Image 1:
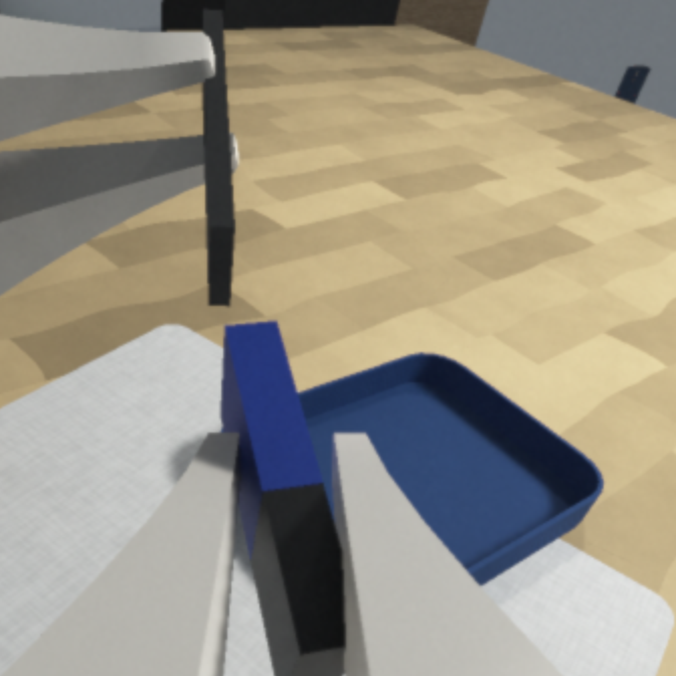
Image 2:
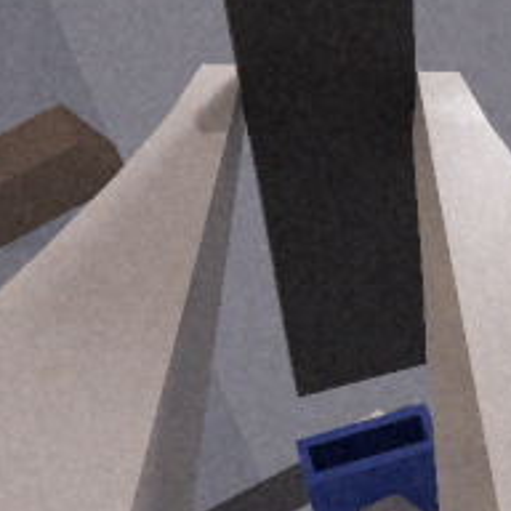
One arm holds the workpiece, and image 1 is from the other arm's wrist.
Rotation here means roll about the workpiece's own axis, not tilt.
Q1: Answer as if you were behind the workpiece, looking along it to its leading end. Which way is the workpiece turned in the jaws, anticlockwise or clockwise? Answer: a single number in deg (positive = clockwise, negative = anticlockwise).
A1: -16
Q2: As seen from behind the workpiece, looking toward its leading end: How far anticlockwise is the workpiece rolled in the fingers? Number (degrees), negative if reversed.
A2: 16
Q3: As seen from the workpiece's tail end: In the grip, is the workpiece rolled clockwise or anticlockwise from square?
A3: anticlockwise
